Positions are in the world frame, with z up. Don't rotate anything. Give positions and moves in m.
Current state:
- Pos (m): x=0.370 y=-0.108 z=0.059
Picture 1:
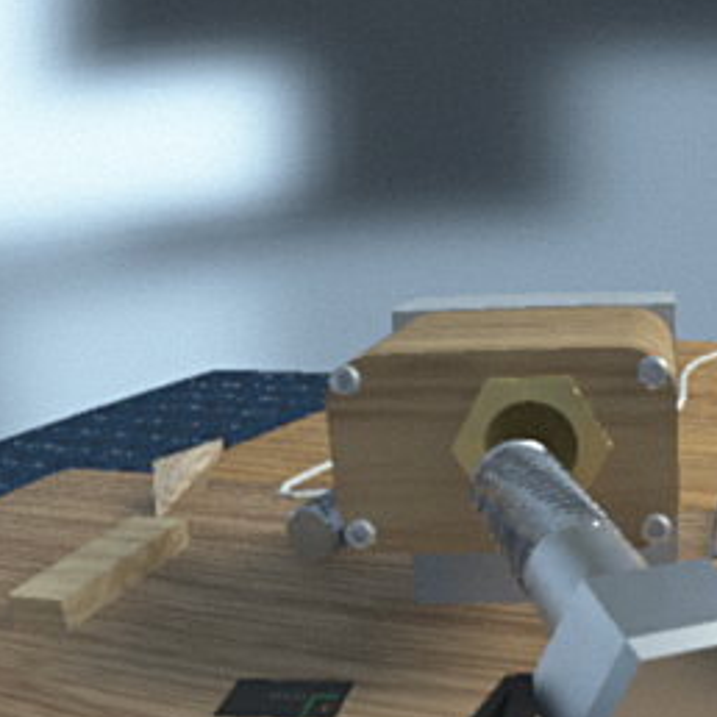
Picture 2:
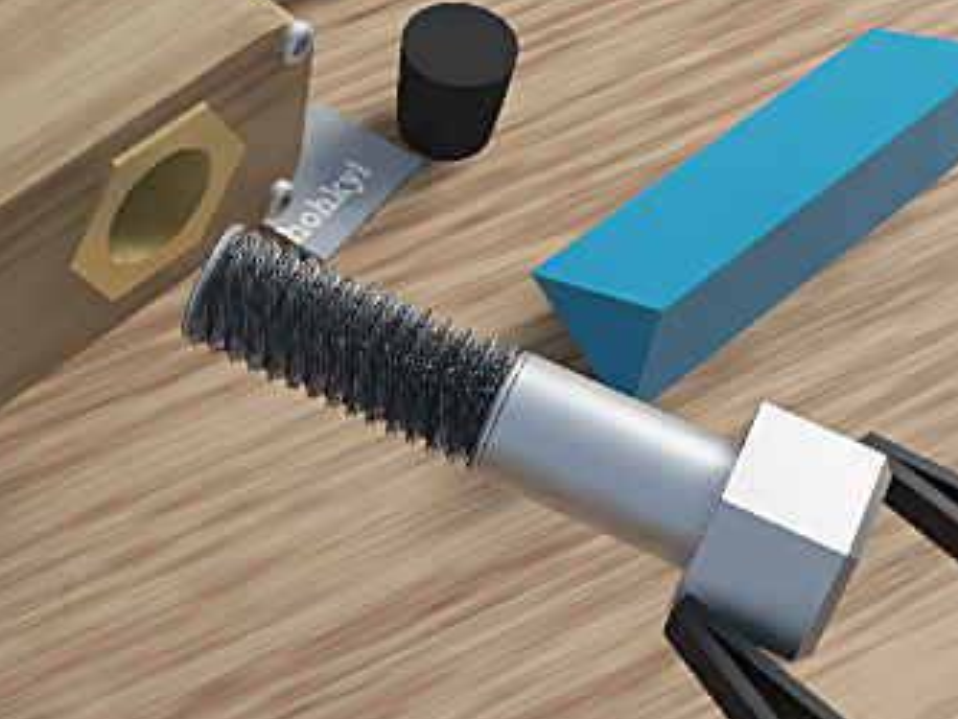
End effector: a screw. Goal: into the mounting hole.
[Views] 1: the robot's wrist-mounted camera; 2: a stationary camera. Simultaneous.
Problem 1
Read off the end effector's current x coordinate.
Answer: 0.370
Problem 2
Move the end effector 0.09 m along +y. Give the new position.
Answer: x=0.370 y=-0.018 z=0.059
